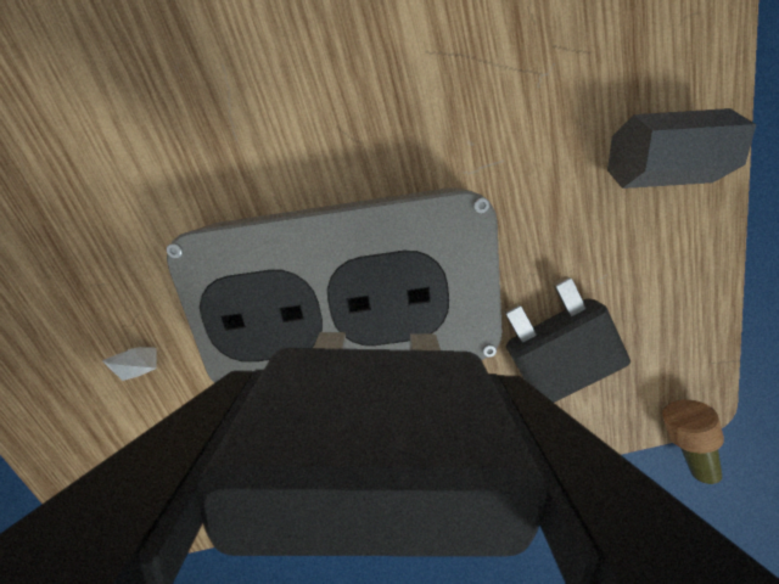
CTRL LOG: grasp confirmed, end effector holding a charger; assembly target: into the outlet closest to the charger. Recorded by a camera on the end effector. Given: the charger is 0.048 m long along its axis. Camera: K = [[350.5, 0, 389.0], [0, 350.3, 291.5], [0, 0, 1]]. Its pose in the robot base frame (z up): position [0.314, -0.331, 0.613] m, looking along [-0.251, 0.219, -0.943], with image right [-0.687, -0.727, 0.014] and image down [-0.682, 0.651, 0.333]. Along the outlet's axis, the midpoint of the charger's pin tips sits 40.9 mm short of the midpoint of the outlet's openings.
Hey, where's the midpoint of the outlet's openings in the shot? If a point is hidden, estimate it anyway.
(388,300)

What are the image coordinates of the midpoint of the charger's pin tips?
(378,339)

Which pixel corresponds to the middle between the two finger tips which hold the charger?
(376,383)

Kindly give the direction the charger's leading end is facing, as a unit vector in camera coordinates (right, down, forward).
[-0.02, -0.33, 0.94]

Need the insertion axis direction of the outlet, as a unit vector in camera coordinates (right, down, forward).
[-0.01, -0.33, 0.94]

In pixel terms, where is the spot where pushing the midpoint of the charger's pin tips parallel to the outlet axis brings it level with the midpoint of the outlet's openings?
(379,286)

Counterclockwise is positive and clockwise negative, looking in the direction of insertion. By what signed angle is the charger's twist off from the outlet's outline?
-10°

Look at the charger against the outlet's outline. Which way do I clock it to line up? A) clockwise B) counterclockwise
B

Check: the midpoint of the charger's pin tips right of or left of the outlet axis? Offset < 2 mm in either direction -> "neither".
left

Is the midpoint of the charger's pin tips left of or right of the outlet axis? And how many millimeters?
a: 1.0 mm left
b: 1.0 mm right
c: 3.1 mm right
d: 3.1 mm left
d

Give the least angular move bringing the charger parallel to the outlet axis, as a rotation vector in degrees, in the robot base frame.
[0, 0, 0]

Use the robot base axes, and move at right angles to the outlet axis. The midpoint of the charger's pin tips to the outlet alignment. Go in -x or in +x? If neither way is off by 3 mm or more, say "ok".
-x

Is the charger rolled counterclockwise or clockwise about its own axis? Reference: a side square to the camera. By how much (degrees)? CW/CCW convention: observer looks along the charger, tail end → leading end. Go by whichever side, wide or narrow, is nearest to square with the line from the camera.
0 degrees

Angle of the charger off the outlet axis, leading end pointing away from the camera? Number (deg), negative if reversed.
0

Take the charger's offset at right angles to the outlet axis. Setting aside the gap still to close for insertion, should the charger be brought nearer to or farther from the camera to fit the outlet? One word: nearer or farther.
farther

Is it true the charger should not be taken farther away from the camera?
No

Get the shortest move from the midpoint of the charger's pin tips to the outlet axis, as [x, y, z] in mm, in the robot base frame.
[-5.9, 1.3, 0.0]
